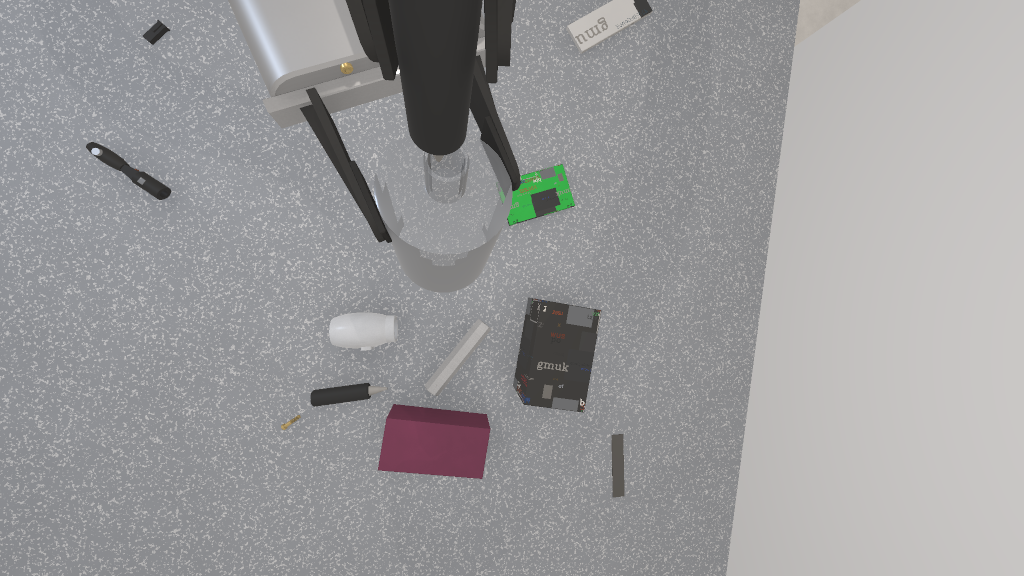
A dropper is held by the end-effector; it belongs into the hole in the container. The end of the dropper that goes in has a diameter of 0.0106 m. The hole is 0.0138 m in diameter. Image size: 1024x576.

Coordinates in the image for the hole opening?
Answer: [446, 160]

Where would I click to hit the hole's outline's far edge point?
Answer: [446, 143]

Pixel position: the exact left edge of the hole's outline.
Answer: [427, 158]

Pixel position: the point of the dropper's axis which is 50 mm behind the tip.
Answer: [436, 53]

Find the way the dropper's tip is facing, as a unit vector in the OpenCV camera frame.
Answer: [-0.19, 0.14, 0.97]

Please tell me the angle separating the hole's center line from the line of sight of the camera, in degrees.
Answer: 30 deg

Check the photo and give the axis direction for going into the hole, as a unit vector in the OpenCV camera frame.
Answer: [-0.19, 0.19, 0.96]

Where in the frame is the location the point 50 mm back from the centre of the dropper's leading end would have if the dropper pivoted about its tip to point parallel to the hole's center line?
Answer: [438, 41]

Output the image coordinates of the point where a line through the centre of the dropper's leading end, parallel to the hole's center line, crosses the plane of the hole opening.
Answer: [438, 162]

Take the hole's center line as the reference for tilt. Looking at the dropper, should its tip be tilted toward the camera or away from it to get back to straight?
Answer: toward

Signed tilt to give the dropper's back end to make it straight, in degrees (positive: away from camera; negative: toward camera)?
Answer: +3°
